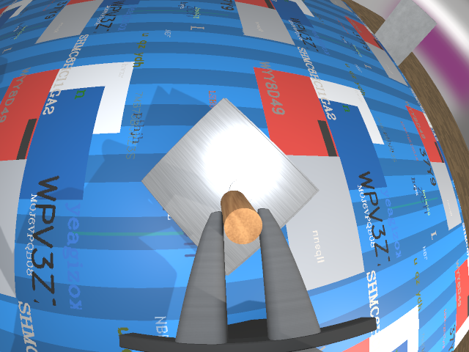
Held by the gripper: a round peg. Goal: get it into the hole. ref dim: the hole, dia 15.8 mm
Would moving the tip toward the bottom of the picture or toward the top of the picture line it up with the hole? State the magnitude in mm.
Up, 7 mm
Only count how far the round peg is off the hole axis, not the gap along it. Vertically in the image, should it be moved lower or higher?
Higher
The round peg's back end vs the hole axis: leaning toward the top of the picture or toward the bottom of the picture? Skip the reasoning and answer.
Down
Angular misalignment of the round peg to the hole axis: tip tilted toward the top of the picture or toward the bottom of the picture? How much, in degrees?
Up, 9°
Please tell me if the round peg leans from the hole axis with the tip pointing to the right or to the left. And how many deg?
Left, 11°
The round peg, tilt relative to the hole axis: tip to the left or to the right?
Left
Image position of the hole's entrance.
x=241, y=191
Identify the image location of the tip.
x=233, y=203
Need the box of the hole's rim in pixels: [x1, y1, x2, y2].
[228, 178, 254, 204]
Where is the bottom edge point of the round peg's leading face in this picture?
x=233, y=215
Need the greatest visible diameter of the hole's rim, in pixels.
26 px
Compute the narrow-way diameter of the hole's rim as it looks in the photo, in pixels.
26 px
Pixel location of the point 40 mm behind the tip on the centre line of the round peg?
x=242, y=223
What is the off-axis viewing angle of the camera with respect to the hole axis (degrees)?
4°
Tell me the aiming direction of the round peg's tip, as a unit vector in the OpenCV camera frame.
[-0.09, -0.10, 0.99]
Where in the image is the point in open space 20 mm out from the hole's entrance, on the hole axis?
x=238, y=191
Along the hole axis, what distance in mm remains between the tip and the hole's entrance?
Hard to tell from nearly end-on: probably 0 to 8 mm. A side view would help.
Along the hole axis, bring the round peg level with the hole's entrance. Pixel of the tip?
x=234, y=202
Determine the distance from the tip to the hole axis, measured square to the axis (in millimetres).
8 mm
